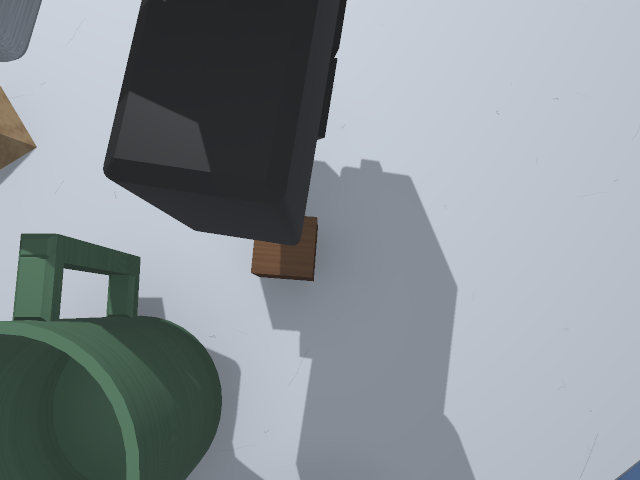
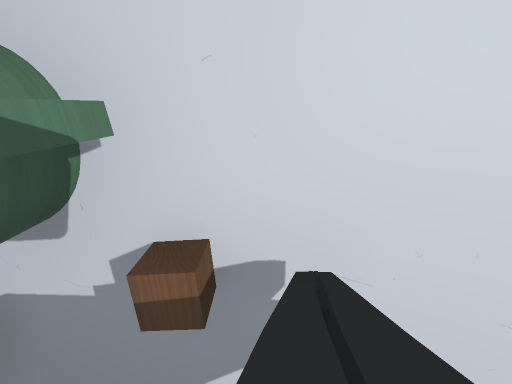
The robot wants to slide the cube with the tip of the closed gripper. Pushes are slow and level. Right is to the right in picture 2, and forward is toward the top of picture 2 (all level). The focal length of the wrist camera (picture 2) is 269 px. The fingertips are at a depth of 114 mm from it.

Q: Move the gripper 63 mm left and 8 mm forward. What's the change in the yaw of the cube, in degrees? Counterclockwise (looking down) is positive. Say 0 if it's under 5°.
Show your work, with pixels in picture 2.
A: The push goes from (312, 284) to (161, 265).
In picture 2, it goes mostly left.
The center of mass is at (177, 282). Projected to the push's height, it's at (172, 290).
The push's line passes above the center of mass.
Pushing left, above the center of mass, turns it counterclockwise.
Answer: 39

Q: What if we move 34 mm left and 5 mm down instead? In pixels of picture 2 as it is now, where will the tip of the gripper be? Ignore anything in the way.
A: (232, 275)

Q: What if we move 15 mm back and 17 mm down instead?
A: (304, 288)

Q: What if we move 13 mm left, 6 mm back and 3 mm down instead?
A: (280, 290)

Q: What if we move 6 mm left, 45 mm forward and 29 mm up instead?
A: (316, 211)
